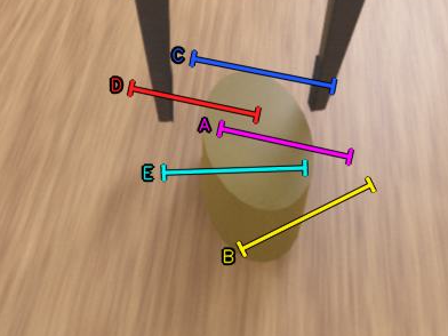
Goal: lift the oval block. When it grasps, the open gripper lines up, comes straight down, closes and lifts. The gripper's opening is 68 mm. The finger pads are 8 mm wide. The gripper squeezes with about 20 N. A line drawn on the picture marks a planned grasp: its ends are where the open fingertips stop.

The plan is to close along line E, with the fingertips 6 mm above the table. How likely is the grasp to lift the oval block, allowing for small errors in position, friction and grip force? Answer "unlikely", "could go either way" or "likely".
likely
